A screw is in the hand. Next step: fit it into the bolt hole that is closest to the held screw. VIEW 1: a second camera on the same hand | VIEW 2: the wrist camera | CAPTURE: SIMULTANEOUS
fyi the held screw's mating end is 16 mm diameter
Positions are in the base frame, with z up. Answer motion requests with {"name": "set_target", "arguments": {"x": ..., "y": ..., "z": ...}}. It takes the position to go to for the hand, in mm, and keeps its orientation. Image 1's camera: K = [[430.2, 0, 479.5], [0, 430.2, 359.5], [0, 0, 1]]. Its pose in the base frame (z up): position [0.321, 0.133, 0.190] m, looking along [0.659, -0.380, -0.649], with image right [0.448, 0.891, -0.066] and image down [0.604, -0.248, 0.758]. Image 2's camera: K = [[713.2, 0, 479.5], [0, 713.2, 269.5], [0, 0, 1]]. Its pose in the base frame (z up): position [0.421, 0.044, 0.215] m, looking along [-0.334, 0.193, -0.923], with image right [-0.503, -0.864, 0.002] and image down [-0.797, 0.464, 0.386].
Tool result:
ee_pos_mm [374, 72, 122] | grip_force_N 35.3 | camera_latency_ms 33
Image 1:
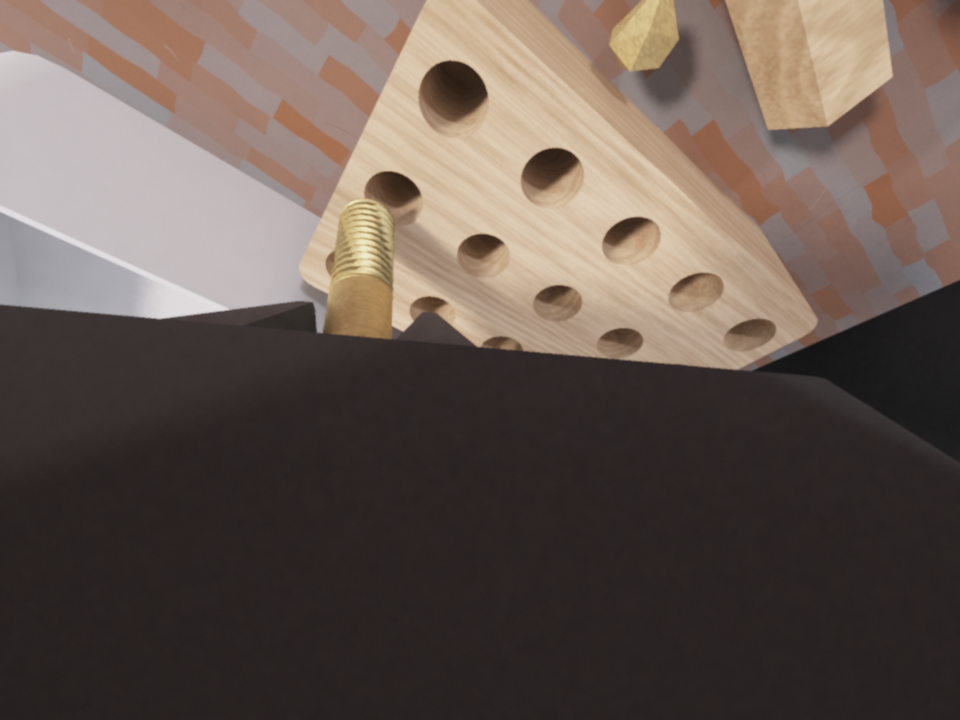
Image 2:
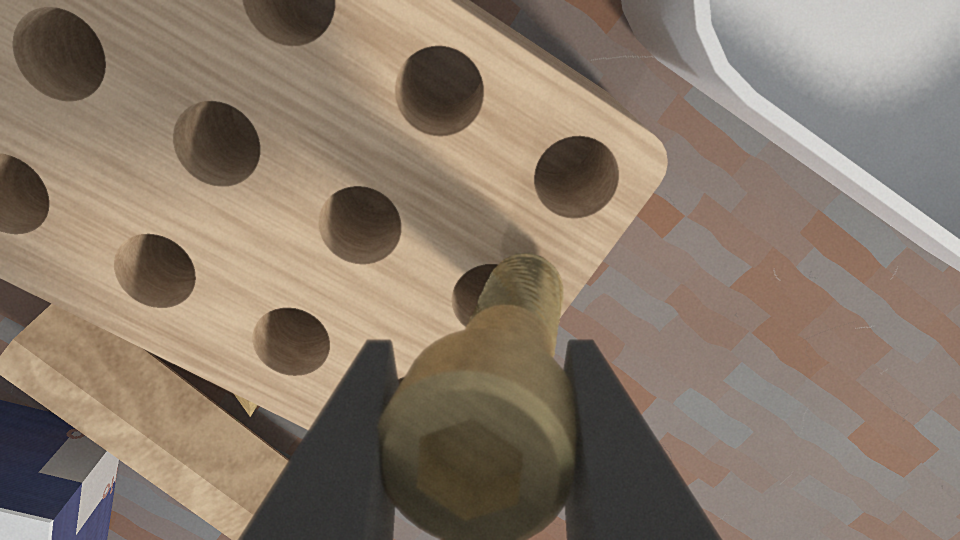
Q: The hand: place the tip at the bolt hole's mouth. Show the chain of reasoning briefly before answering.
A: Now at [374, 72, 122]
Move by [-1, 9, -4]
x: 374 - 1 = 373
y: 72 + 9 = 81
z: 122 - 4 = 118
Answer: {"name": "set_target", "arguments": {"x": 373, "y": 81, "z": 118}}
